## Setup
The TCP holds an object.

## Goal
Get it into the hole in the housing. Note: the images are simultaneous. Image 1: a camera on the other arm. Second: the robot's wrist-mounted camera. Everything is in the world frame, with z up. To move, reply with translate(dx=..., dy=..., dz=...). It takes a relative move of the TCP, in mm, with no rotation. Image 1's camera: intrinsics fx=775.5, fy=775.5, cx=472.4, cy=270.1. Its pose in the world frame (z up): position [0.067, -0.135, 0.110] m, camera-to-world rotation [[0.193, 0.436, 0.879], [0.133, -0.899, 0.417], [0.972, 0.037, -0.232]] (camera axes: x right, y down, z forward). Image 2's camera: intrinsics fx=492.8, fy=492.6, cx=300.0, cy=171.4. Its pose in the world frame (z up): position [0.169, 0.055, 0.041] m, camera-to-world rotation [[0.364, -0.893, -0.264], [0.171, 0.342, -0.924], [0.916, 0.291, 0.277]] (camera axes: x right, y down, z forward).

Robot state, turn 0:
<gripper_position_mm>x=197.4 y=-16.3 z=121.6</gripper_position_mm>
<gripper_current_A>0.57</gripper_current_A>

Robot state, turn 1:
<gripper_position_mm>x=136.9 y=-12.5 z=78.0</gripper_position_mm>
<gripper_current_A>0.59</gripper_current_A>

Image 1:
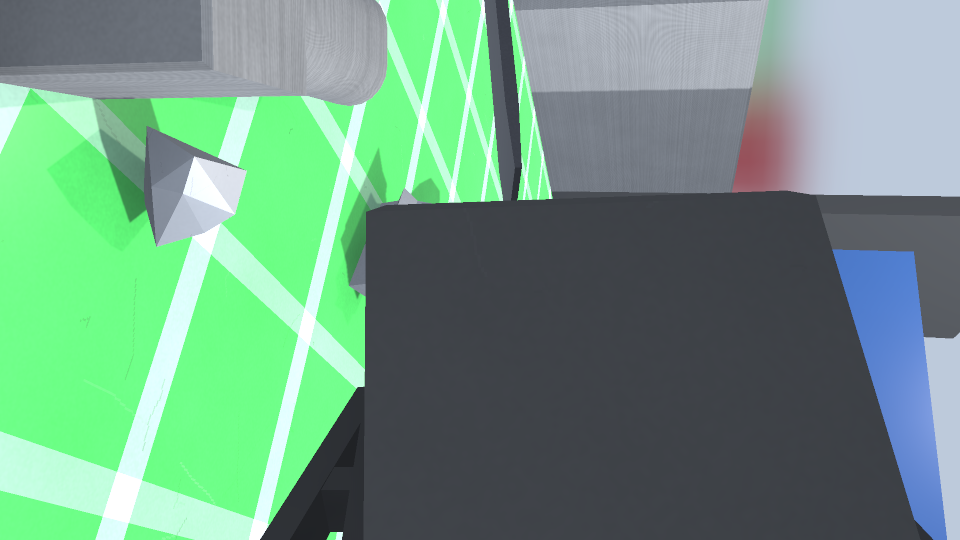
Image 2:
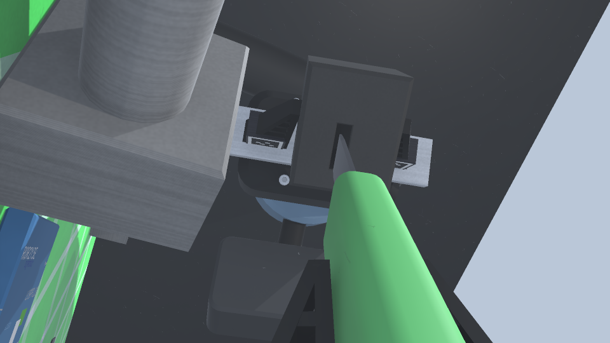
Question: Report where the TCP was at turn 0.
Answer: x=197.4 y=-16.3 z=121.6
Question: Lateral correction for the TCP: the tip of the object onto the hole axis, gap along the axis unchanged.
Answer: translate(dx=-0.1, dy=0.4, dz=1.9)
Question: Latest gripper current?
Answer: 0.59 A
